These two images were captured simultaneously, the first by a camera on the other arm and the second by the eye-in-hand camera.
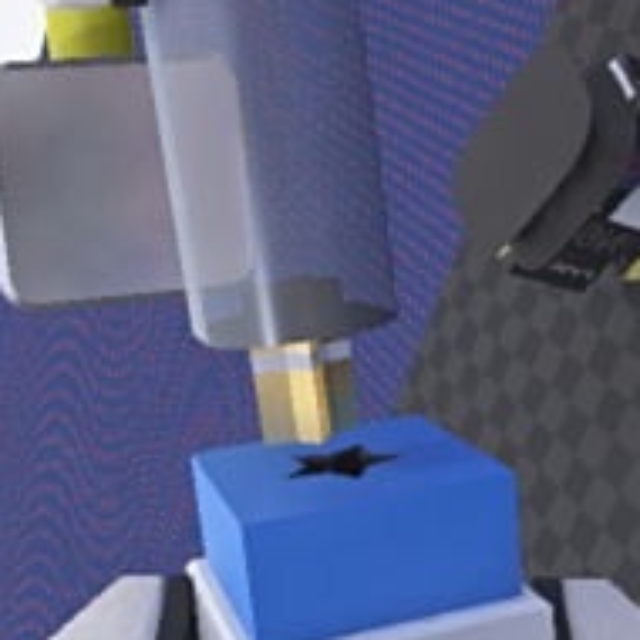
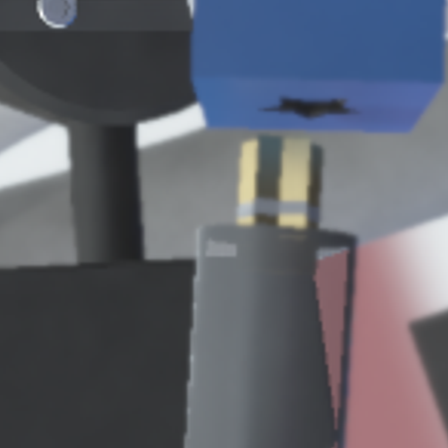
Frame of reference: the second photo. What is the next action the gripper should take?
Shift the gripped piece 2.4 mm to the right and 0.7 mm nearer to the camera. Then push it straight in.
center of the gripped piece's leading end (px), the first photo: (309, 434)
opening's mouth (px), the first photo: (340, 462)
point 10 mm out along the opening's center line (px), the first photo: (326, 333)
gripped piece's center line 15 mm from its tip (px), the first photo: (280, 233)
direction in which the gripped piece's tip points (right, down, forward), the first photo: [0.13, 0.97, 0.23]
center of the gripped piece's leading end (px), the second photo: (283, 141)
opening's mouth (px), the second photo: (311, 108)
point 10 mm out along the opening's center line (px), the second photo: (307, 223)
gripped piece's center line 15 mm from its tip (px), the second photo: (273, 312)
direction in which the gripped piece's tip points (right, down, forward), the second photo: [0.06, -1.00, -0.01]
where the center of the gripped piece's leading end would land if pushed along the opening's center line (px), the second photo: (284, 109)
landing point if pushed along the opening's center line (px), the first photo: (313, 470)
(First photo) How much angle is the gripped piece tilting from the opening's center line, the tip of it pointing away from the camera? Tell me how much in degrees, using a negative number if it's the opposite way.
0
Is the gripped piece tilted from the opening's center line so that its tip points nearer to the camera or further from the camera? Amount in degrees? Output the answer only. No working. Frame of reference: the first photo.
0°
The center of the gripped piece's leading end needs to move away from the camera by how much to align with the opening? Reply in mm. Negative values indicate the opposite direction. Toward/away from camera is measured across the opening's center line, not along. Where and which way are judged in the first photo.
1.3
